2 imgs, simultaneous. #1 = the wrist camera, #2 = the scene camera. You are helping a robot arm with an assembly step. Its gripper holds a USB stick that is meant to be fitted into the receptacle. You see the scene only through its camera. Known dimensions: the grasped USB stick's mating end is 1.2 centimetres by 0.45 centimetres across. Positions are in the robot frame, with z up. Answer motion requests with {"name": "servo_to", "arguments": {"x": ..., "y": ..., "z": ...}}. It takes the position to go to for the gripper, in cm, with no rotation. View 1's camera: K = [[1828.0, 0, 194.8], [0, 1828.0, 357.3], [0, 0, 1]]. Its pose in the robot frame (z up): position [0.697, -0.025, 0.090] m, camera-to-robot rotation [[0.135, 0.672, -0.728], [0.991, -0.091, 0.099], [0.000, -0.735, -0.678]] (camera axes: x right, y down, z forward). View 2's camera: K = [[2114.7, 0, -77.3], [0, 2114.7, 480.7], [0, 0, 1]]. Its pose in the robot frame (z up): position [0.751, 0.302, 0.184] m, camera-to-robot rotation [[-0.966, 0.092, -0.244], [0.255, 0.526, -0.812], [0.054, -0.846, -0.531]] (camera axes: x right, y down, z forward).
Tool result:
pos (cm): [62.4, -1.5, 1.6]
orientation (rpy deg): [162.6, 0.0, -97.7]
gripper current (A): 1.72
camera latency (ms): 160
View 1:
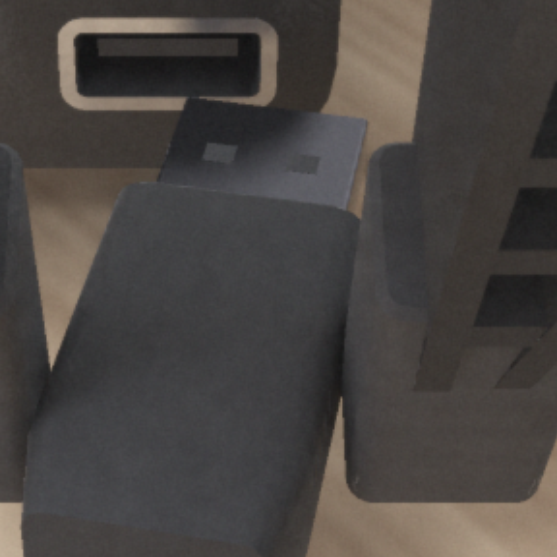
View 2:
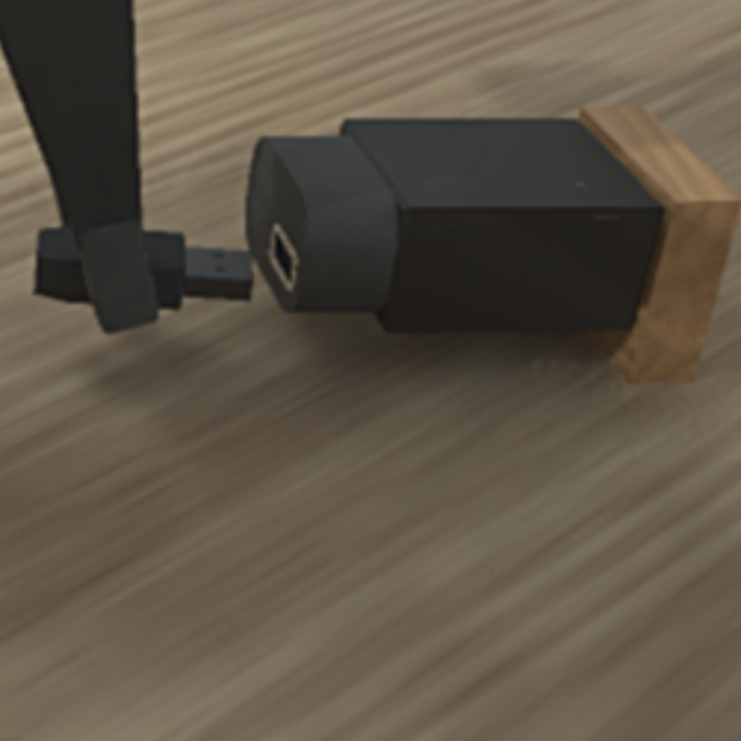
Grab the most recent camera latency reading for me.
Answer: 160 ms
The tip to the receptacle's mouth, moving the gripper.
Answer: {"name": "servo_to", "arguments": {"x": 61.5, "y": -2.1, "z": 1.6}}
